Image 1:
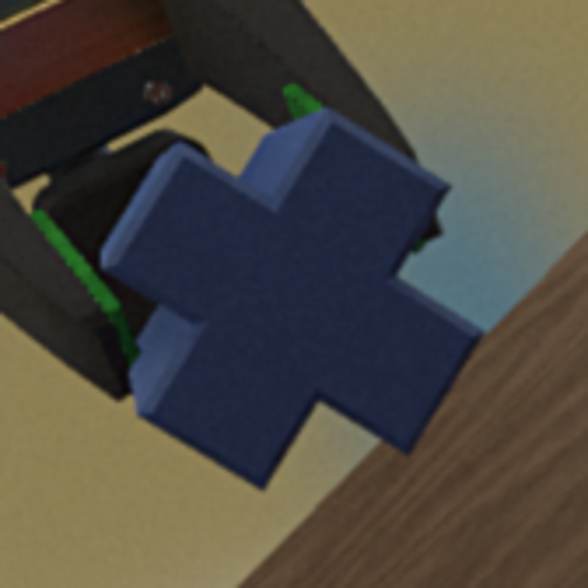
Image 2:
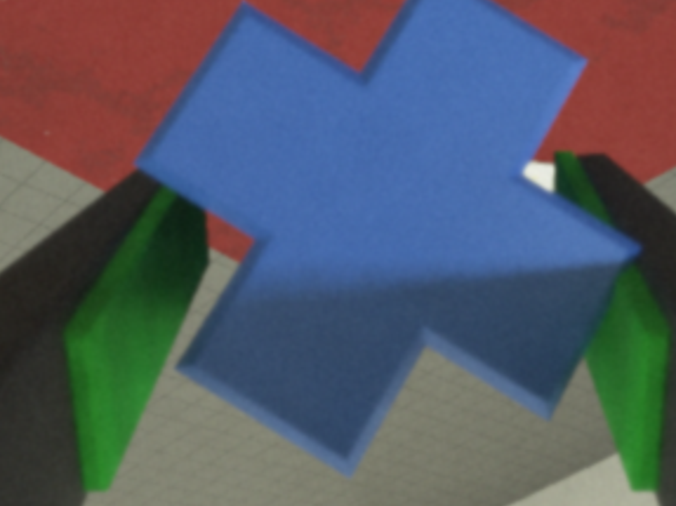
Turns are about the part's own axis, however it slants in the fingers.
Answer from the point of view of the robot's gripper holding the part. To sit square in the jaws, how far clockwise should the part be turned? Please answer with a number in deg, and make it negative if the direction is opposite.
-32

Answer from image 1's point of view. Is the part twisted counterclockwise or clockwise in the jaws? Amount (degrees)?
Counterclockwise, 32°
